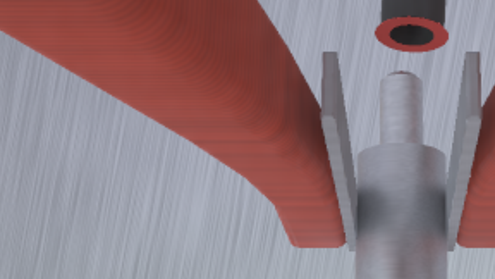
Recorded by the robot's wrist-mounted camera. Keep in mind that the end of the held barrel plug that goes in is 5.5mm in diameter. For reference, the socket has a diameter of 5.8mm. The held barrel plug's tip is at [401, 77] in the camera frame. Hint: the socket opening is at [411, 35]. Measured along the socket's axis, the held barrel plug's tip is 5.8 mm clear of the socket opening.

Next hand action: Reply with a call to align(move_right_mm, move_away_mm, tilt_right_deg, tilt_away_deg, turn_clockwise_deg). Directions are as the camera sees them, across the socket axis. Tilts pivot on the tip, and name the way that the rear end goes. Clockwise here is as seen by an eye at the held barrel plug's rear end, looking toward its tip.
align(1.0, -0.5, -3, 0, 0)
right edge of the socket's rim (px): [434, 36]
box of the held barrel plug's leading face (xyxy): [386, 71, 416, 83]
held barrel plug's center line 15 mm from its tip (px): [401, 189]
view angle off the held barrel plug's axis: 65°
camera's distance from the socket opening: 12.2 cm
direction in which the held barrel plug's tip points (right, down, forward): [0.00, -0.96, 0.28]
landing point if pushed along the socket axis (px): [403, 36]
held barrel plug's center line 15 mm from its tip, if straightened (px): [394, 189]
